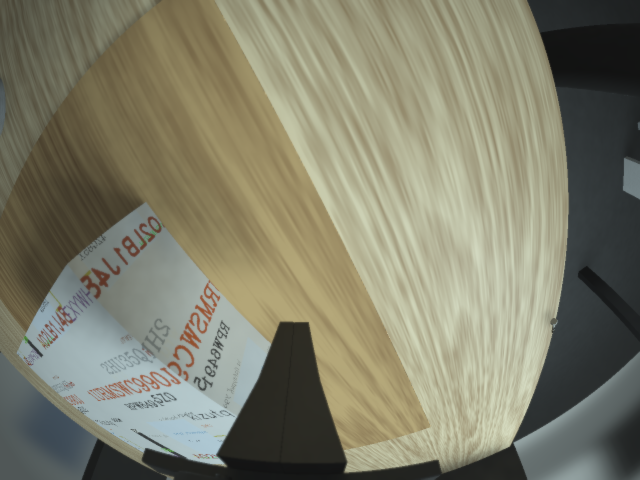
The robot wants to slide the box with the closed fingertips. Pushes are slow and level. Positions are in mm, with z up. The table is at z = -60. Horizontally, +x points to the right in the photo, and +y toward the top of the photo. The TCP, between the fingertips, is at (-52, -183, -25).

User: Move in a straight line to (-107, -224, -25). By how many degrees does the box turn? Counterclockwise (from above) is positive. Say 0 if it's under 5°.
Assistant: 0
